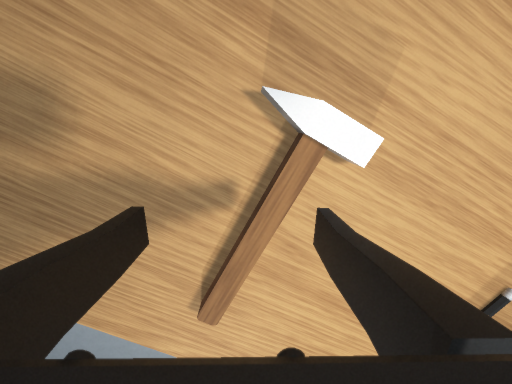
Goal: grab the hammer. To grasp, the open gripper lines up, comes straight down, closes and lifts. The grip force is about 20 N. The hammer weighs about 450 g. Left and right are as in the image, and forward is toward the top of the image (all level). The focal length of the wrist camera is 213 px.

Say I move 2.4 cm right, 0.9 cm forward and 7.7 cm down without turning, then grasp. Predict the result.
It's held firmly, and lifts cleanly.

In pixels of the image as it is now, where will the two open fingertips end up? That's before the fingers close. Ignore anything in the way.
[213, 177] and [317, 178]

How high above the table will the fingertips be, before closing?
0.7 cm
